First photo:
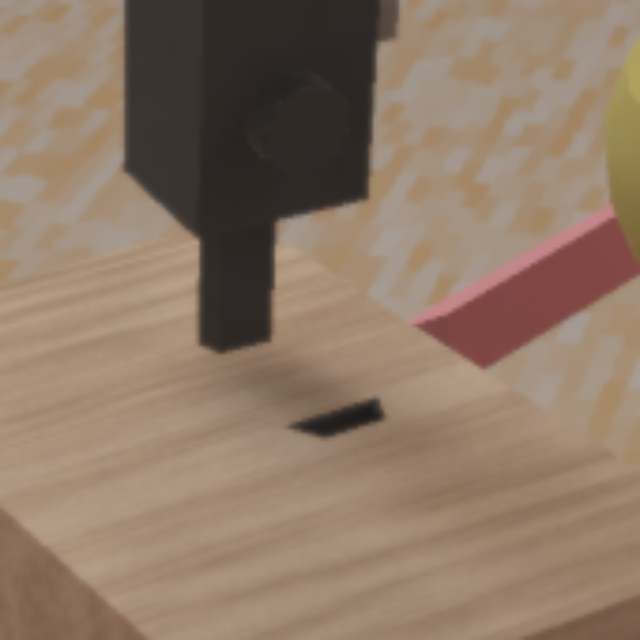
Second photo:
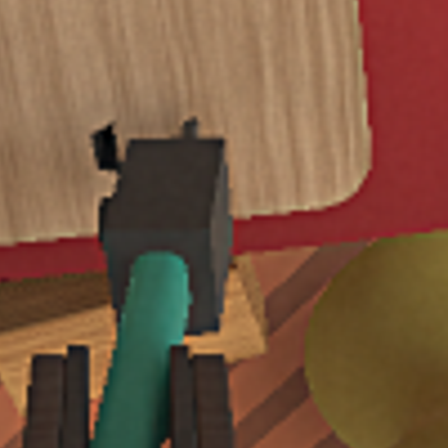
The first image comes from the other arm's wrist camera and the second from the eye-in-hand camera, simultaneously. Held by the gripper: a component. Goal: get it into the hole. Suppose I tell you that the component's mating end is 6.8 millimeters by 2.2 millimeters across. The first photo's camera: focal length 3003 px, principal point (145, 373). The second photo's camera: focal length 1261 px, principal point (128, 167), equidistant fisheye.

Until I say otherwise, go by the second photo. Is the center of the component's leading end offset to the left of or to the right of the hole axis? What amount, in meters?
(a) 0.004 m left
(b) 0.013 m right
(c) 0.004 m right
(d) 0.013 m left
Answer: b
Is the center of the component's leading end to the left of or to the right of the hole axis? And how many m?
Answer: 0.013 m right
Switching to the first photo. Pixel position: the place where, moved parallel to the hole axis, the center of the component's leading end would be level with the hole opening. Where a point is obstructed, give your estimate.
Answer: (240, 364)
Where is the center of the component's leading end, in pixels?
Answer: (239, 342)
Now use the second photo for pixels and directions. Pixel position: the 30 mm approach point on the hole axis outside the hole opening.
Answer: (91, 258)
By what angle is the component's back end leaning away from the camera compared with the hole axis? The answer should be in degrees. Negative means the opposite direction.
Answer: 2
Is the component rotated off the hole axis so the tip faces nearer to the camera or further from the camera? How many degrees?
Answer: 2° nearer
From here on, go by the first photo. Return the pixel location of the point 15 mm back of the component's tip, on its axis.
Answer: (245, 181)
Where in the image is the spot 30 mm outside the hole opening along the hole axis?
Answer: (334, 67)
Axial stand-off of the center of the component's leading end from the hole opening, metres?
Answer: 0.002 m
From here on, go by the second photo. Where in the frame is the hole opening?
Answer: (105, 150)
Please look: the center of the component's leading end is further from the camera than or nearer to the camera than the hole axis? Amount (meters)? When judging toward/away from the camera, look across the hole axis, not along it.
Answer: 0.004 m nearer
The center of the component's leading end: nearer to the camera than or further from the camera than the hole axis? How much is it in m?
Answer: 0.004 m nearer
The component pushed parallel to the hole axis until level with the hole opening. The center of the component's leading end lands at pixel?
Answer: (192, 129)
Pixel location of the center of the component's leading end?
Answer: (192, 136)
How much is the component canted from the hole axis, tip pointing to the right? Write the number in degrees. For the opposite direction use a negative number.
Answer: 5
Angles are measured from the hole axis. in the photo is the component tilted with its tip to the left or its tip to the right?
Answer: right
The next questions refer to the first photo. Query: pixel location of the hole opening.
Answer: (343, 420)
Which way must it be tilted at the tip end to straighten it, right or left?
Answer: right
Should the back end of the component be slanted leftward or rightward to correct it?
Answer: It should be slanted leftward.
